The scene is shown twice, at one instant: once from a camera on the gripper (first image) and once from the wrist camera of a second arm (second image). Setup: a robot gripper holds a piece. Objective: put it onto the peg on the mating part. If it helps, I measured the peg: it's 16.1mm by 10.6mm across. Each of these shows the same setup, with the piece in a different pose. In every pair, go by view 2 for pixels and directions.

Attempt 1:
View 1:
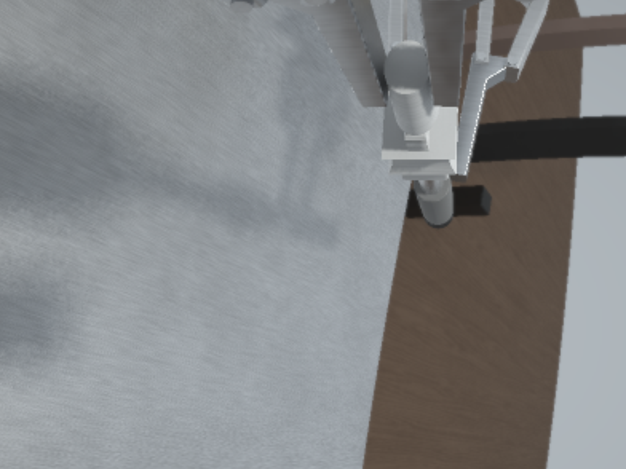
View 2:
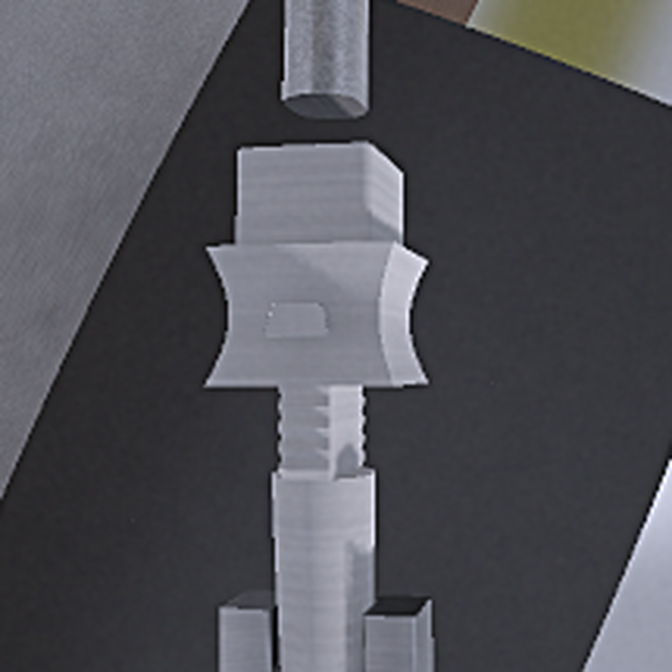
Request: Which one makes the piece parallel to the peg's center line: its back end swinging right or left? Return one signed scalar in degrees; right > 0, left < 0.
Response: 0
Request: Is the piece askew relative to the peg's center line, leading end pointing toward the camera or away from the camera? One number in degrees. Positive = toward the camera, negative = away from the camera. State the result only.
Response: 0
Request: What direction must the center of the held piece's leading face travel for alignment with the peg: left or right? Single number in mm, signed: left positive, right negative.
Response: 0.0
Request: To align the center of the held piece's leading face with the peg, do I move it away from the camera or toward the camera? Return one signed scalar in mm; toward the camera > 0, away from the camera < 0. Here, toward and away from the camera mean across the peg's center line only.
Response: 0.0
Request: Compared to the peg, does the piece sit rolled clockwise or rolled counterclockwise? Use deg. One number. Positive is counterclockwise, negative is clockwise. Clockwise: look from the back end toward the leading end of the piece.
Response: 0
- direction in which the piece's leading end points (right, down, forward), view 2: [0.00, -1.00, 0.00]
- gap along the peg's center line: 8.0 mm

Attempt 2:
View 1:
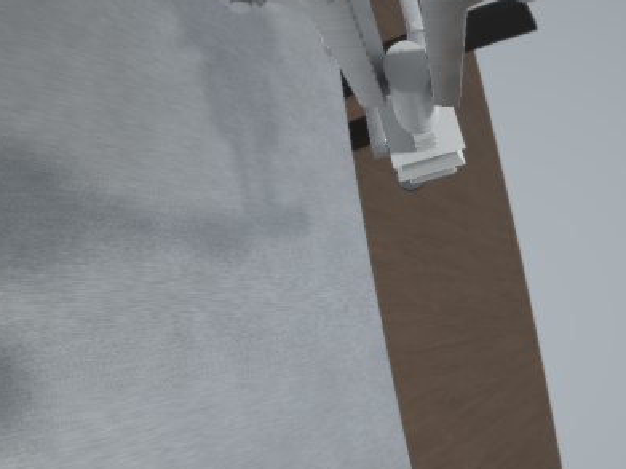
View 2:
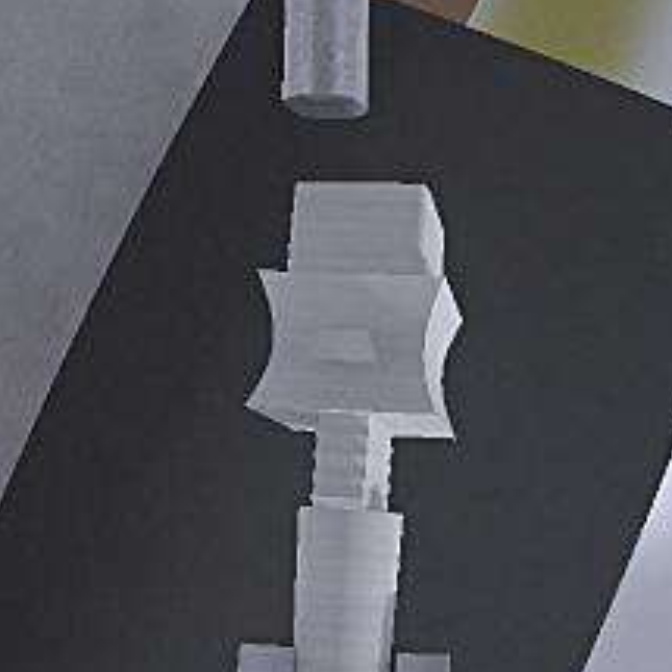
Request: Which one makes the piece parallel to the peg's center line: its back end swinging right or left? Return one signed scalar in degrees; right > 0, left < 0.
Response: 4
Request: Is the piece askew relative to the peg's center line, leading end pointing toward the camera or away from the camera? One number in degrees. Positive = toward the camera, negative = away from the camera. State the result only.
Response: -10
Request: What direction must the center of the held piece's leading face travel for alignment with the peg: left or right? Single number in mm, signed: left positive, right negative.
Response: 7.2
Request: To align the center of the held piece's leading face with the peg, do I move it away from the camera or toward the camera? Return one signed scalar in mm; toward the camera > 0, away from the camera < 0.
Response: 6.1
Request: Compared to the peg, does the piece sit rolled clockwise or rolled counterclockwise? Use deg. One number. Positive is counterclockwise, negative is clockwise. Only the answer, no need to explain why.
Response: -2
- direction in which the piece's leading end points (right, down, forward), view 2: [0.06, -0.98, 0.17]
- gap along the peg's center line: 14.1 mm
